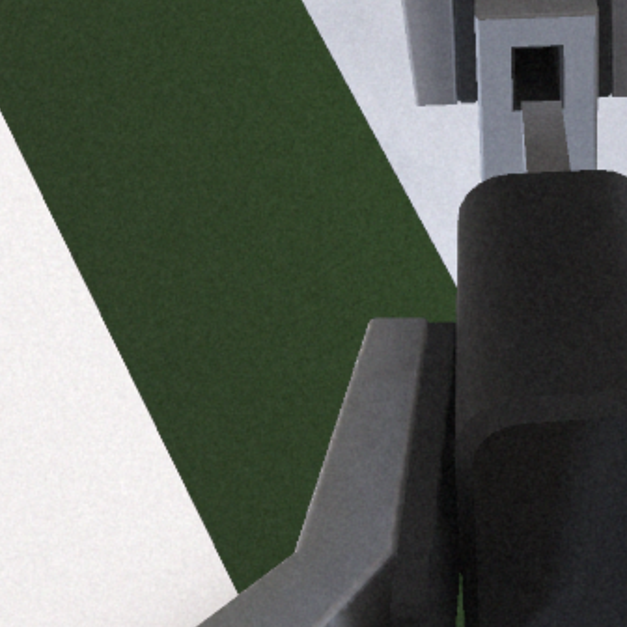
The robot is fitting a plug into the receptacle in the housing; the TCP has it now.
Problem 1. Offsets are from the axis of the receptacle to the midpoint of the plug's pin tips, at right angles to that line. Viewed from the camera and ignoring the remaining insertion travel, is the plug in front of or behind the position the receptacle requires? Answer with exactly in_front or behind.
behind
